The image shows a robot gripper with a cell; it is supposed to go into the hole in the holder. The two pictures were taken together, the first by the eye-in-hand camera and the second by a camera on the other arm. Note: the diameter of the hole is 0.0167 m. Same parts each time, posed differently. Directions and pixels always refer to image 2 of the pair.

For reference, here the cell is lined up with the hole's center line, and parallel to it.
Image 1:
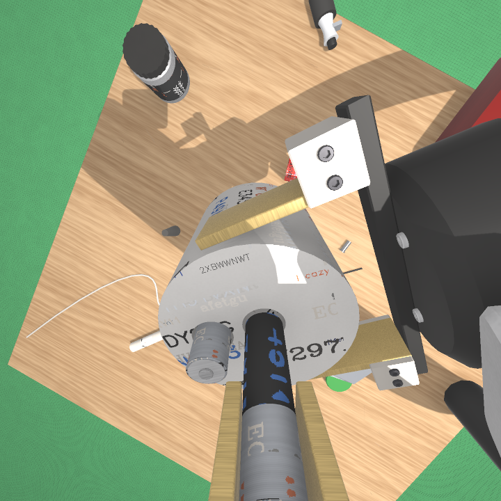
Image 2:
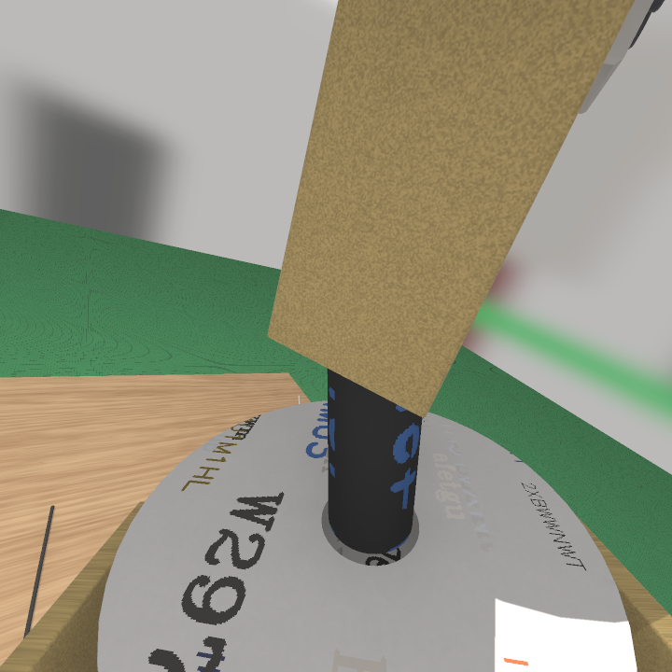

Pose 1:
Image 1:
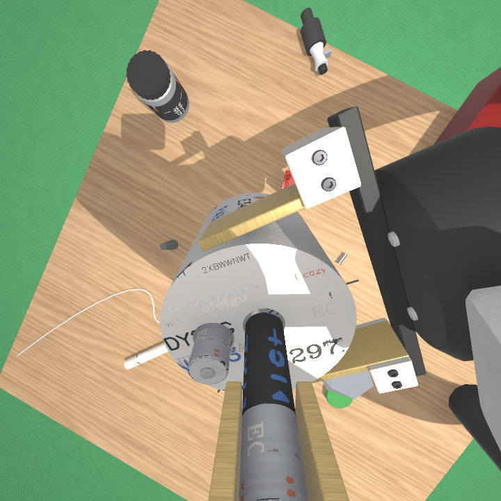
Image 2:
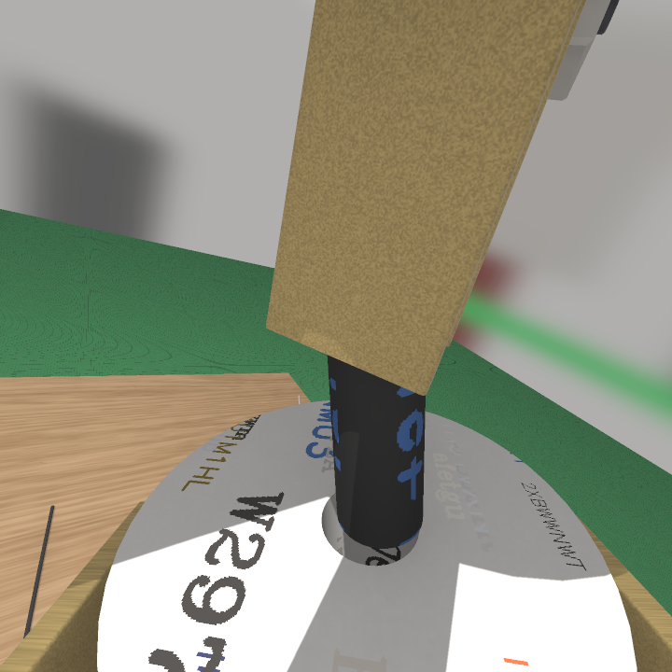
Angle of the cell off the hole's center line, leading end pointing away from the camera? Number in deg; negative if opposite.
-2
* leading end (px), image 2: (379, 512)
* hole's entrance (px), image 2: (369, 518)
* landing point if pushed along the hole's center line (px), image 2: (378, 521)

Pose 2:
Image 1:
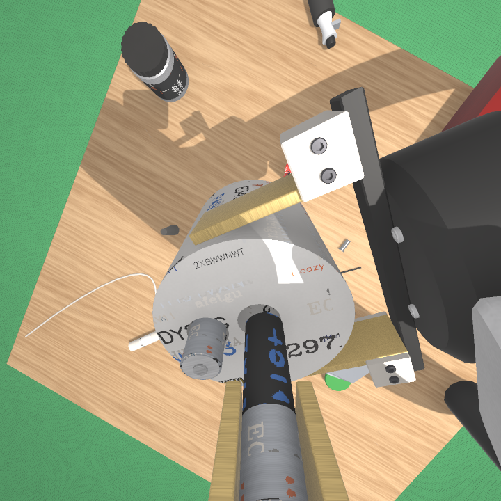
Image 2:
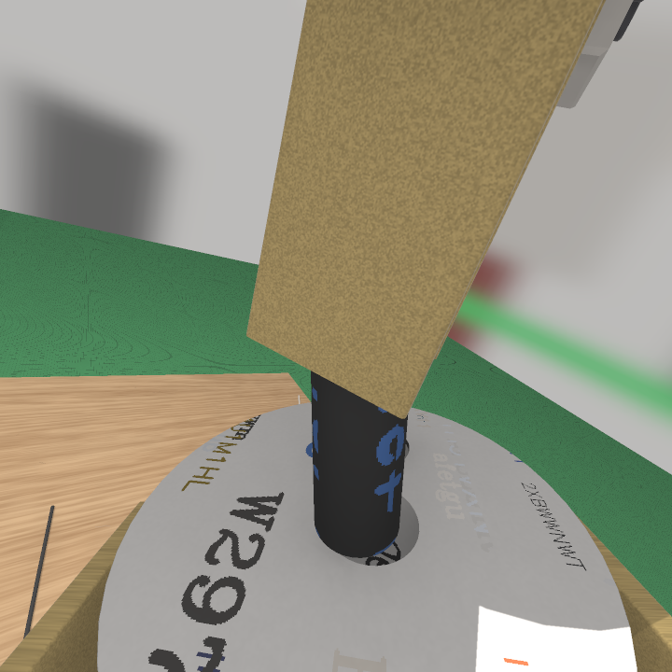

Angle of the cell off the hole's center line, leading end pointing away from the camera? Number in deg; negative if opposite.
0
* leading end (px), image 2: (356, 519)
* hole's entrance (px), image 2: (369, 518)
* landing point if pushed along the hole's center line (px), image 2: (356, 523)

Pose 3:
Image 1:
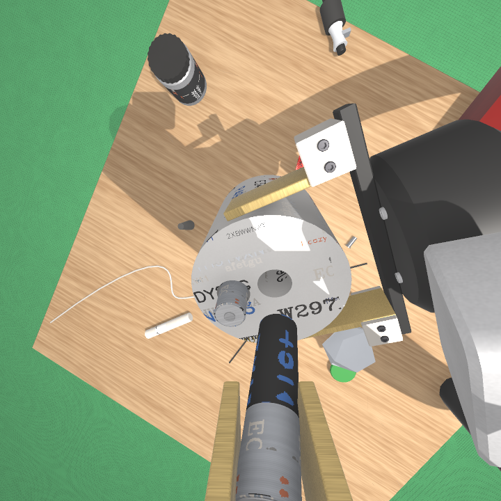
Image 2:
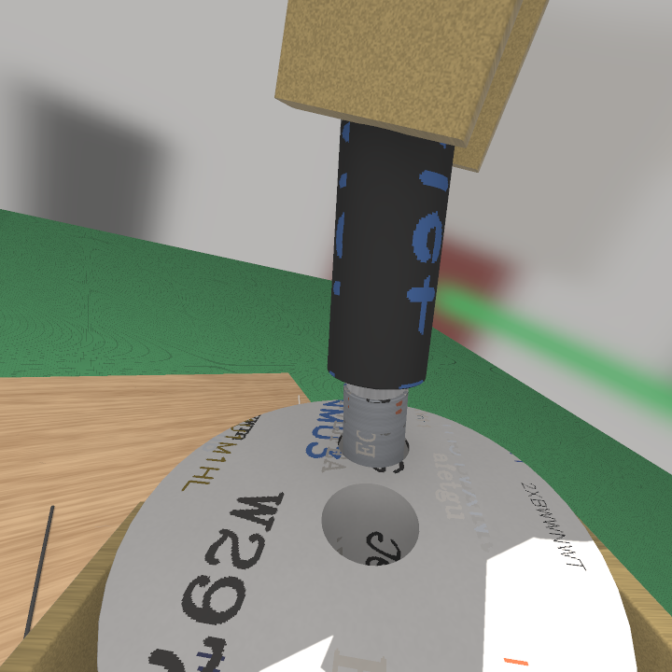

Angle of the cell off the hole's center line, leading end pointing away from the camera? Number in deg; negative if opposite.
-5
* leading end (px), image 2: (375, 373)
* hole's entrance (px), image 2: (369, 518)
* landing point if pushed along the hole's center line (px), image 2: (369, 519)

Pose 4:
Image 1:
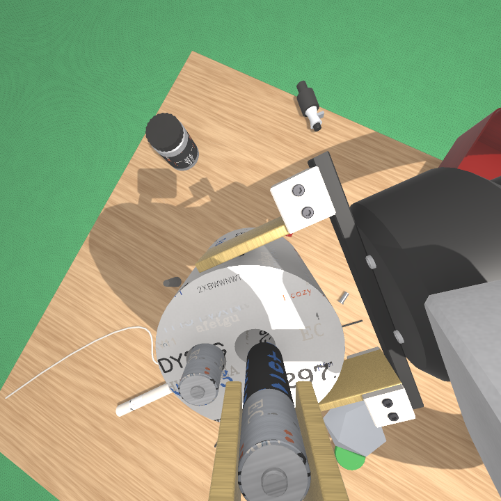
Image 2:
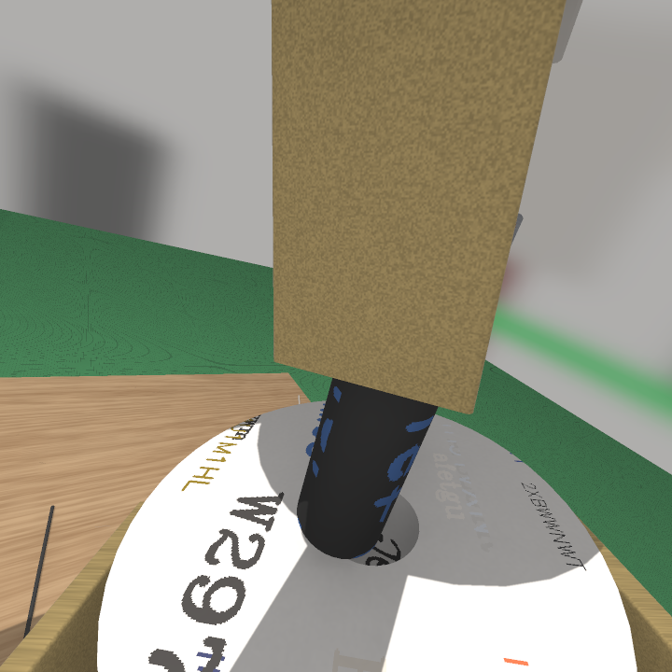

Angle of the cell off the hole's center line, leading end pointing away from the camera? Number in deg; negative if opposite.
5
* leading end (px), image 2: (338, 515)
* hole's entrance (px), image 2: (369, 518)
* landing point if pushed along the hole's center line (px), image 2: (338, 526)
